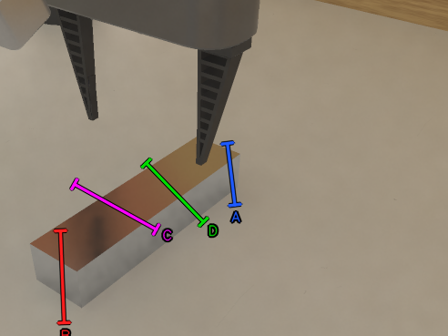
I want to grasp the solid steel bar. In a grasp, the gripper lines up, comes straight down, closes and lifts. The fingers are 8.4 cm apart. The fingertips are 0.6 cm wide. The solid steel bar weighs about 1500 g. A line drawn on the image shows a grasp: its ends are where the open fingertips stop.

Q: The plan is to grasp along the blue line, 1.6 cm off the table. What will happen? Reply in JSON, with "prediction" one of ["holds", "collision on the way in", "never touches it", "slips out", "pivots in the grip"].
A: {"prediction": "slips out"}
